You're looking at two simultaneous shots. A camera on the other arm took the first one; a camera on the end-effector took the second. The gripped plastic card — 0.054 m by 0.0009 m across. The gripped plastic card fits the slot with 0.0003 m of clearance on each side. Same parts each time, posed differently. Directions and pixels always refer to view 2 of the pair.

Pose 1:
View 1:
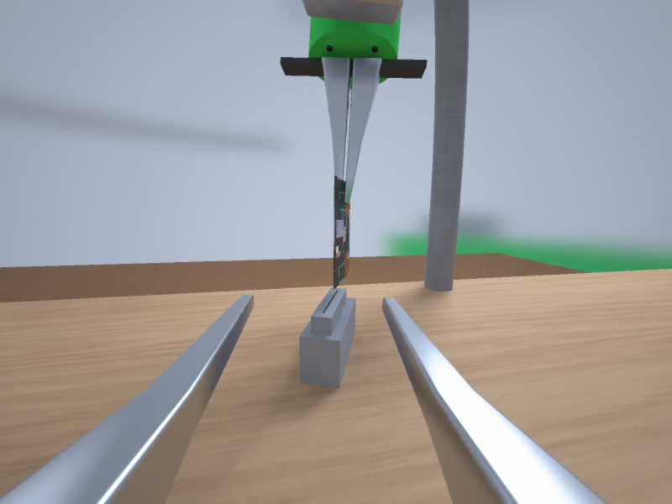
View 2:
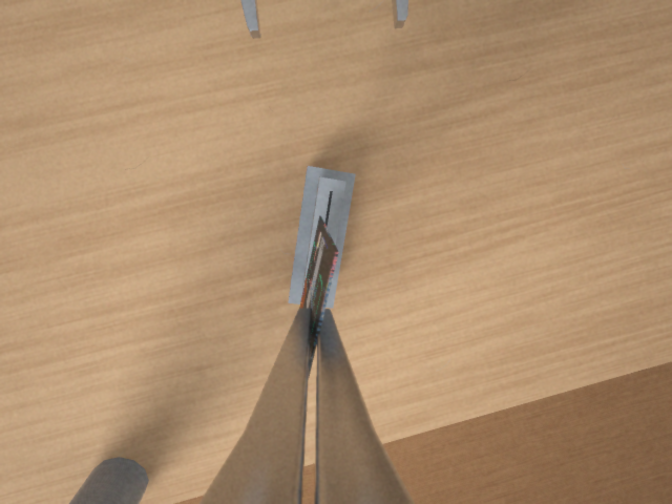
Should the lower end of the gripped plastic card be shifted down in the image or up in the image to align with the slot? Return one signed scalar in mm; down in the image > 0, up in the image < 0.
-12.0
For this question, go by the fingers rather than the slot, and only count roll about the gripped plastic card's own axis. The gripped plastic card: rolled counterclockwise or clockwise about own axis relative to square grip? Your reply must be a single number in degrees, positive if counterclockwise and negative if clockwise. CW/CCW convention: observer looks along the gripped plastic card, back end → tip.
-10
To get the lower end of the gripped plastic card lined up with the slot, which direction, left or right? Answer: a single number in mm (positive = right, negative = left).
8.8
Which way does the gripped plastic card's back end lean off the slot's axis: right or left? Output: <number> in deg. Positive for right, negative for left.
0
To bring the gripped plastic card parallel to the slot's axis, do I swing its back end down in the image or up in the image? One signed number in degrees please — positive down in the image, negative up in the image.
-2
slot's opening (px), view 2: (324, 237)
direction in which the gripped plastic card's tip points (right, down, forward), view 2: [-0.10, -0.23, 0.97]

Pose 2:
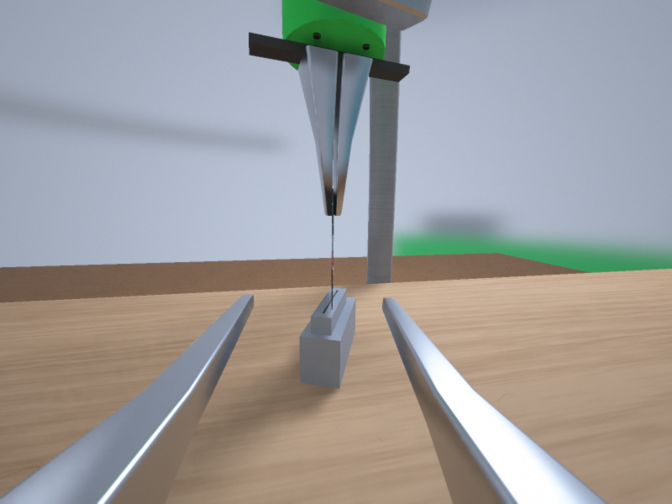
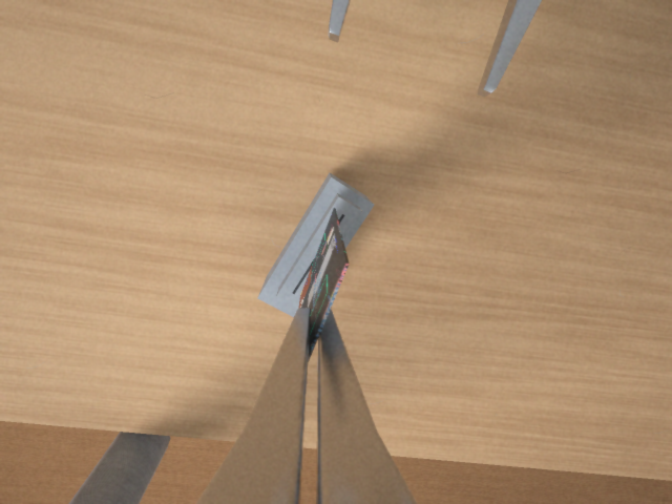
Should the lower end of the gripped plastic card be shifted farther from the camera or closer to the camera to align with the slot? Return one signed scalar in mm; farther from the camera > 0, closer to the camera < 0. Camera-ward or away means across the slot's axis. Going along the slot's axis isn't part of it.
2.4
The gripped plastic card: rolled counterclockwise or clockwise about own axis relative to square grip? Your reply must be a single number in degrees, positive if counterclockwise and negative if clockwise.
-18
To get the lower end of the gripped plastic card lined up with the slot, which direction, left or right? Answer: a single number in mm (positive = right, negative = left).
0.3
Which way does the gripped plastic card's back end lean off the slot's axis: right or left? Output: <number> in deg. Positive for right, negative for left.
0
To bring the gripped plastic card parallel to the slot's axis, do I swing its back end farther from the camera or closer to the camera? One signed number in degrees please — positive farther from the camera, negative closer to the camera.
0
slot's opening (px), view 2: (317, 255)
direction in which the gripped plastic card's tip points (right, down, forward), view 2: [-0.05, -0.31, 0.95]

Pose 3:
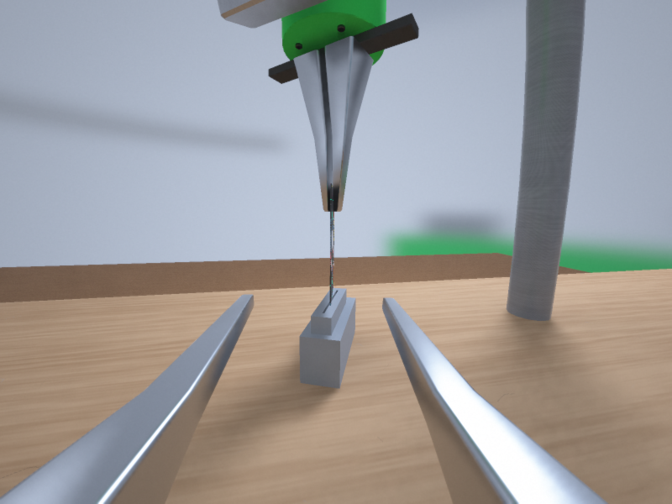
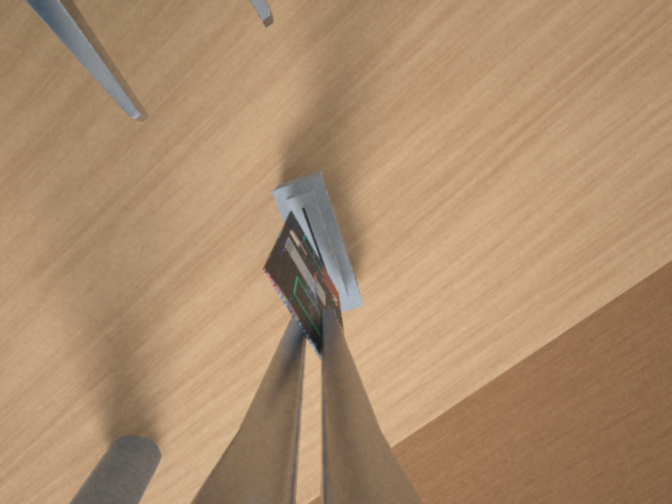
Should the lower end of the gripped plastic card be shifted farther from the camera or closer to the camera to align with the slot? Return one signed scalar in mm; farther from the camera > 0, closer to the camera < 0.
1.8
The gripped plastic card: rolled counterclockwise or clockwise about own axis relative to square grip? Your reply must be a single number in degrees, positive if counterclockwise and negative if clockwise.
30
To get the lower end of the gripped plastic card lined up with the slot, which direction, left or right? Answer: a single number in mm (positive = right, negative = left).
1.9
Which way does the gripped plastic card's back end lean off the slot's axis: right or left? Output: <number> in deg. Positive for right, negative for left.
0
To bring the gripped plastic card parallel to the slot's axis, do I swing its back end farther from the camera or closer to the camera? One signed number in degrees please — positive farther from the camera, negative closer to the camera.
0
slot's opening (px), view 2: (319, 252)
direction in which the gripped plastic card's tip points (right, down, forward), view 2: [-0.05, -0.31, 0.95]
